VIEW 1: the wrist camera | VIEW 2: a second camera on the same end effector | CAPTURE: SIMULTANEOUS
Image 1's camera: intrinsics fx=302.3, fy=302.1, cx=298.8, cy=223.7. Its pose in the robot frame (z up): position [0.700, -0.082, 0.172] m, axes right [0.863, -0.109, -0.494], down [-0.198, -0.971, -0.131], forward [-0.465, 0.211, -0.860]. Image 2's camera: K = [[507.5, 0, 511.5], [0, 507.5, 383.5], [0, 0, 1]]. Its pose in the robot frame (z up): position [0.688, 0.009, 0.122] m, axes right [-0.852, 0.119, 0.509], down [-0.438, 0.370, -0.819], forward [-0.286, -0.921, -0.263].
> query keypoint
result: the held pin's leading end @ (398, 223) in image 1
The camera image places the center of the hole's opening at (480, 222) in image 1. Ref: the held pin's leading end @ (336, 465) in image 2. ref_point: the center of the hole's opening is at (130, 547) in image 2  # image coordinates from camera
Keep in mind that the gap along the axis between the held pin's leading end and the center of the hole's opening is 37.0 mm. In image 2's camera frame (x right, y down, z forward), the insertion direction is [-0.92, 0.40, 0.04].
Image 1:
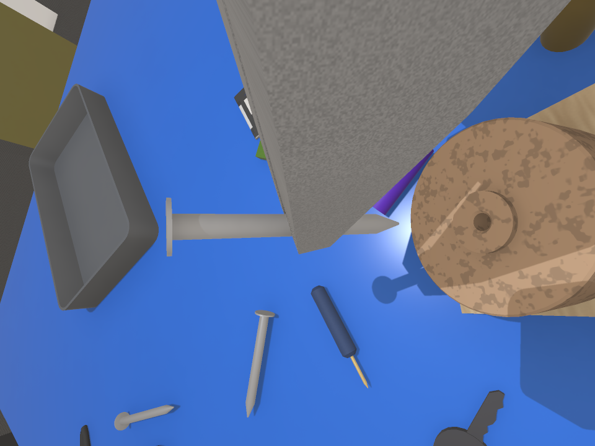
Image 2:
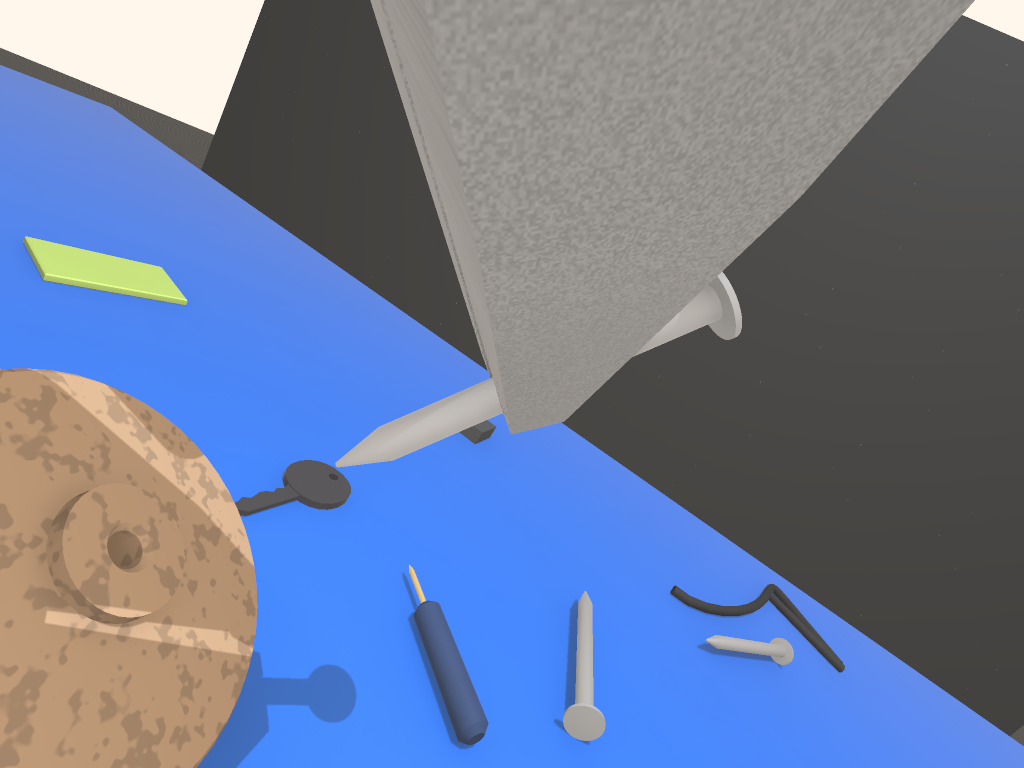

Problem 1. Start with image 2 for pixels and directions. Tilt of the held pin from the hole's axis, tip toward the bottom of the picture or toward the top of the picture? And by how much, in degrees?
0.0°
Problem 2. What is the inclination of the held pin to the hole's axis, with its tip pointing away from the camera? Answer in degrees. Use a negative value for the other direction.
0.0
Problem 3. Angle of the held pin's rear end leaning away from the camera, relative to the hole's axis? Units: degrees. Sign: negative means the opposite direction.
0.0
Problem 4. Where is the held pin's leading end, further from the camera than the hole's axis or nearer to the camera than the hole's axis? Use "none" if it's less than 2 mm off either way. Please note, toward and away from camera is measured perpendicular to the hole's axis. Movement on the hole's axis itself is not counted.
none
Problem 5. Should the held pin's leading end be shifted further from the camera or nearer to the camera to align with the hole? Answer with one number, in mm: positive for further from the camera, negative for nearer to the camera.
-0.3
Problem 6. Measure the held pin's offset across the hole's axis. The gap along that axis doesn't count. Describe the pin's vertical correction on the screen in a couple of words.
Move it up
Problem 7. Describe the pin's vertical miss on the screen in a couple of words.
Too far down
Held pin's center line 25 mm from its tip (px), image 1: (328, 224)
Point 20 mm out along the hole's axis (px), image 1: (440, 222)
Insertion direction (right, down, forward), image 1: [0.91, -0.01, 0.41]
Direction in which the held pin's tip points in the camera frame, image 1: [0.91, -0.01, 0.41]
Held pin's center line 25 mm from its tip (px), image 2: (477, 403)
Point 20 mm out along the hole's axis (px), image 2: (239, 499)
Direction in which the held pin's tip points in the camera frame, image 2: [-0.92, 0.40, 0.04]
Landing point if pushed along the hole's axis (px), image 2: (134, 552)
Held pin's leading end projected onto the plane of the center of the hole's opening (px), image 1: (477, 222)
